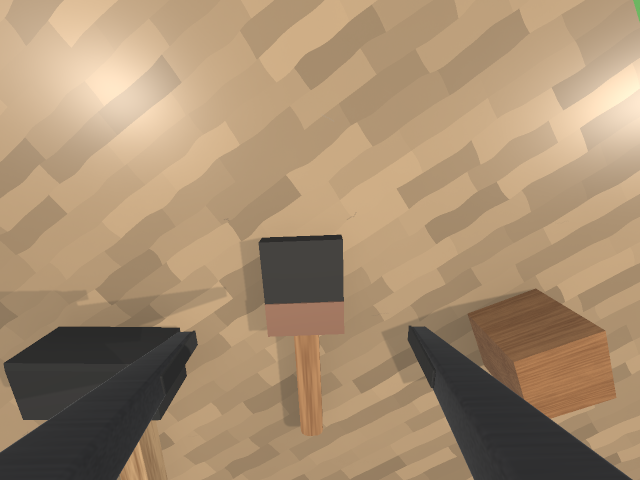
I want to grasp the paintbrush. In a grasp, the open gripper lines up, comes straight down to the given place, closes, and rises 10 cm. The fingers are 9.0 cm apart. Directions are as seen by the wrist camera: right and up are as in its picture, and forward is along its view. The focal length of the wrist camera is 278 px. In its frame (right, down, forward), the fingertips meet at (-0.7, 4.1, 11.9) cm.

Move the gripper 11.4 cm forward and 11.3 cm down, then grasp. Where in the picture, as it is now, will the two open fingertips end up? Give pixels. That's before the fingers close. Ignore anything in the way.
(257, 424) and (364, 422)

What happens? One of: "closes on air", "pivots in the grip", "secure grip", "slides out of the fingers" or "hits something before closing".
secure grip
